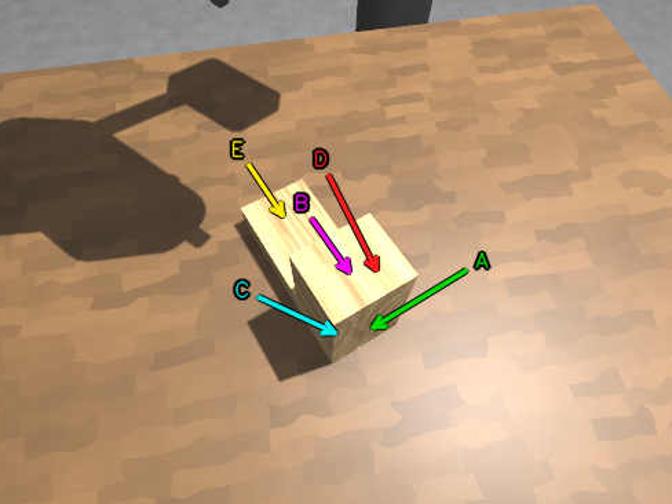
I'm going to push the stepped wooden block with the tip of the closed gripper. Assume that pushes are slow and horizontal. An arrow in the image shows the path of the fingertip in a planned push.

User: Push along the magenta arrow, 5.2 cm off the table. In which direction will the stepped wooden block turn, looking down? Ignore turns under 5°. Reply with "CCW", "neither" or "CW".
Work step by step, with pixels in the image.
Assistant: The push goes from (312, 219) to (348, 271).
In the image, it goes mostly down.
The center of mass is at (331, 275). Projected to the push's height, it's at (332, 249).
The push's line passes through the center of mass.
Pushing down, through the center of mass, slides it with almost no turn.
Answer: neither
